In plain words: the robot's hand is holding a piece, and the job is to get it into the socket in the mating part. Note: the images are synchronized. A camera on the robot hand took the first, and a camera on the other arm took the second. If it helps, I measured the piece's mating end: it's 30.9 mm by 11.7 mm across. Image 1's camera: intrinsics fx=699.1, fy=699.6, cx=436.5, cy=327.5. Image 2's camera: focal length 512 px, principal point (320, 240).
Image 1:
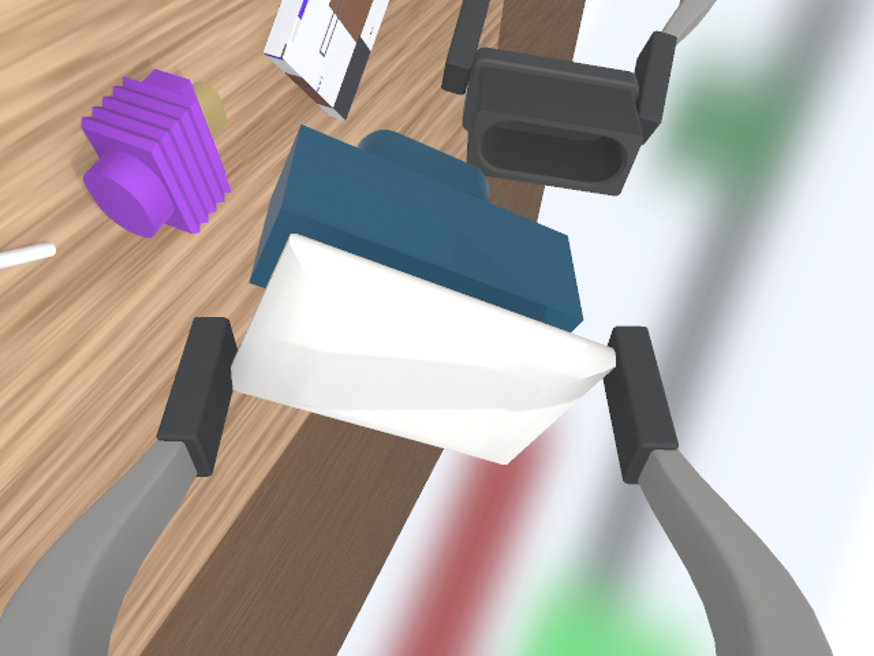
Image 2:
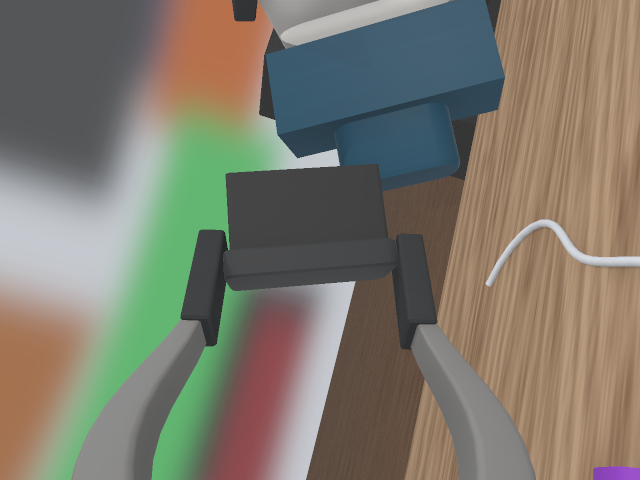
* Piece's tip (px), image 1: (424, 168)
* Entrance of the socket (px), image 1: (552, 155)
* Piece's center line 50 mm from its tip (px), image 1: (420, 341)
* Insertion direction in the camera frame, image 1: [0.06, -0.75, 0.66]
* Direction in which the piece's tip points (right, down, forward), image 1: [0.00, -0.74, 0.67]
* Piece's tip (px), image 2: (401, 180)
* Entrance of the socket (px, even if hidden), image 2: (301, 180)
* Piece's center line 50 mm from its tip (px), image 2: (368, 14)
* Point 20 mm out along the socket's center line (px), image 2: (294, 106)
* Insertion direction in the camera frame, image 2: [0.10, 0.97, -0.24]
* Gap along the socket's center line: 1.2 mm
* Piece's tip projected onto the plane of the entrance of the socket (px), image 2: (402, 185)
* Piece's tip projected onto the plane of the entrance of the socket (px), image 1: (424, 165)
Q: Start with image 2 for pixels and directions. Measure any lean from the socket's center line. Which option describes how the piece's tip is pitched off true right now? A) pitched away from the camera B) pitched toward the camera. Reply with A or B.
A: A
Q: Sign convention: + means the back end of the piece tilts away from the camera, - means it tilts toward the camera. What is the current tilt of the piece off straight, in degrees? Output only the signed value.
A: -2
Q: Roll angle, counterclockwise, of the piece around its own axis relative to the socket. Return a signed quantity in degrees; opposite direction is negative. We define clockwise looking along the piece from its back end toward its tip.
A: -19
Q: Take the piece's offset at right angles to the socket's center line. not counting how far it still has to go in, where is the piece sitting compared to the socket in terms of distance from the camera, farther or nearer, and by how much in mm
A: farther, 12.4 mm
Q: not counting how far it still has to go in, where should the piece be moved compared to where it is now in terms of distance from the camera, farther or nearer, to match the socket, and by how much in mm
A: nearer, 12.4 mm
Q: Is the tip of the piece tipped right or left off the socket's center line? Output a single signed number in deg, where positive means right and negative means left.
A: 3
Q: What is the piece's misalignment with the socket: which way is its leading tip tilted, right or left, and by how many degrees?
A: Right, 3 degrees
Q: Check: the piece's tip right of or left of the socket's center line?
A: Right
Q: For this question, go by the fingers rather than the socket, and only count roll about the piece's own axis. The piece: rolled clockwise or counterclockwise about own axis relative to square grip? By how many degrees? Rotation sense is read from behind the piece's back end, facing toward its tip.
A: Clockwise, 25°
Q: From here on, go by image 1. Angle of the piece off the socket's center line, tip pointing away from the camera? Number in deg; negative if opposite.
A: 0
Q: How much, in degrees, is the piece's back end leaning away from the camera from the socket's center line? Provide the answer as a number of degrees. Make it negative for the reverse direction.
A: 0
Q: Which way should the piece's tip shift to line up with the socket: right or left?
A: Right
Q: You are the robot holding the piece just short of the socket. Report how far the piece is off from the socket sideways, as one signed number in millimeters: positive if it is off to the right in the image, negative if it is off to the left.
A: -27.6 mm
